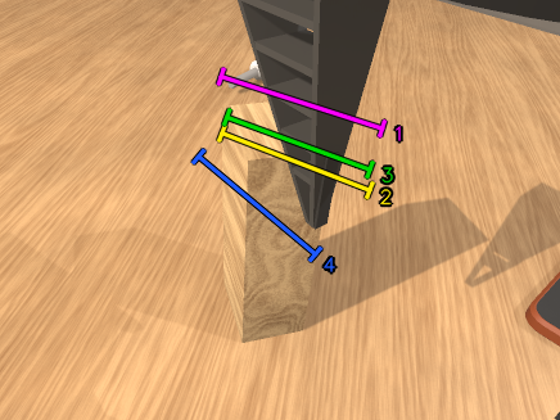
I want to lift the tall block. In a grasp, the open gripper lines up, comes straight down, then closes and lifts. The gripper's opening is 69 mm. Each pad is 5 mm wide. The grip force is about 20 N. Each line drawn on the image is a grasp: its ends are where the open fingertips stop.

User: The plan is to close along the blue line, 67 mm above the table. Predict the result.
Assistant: It's held firmly, and lifts cleanly.
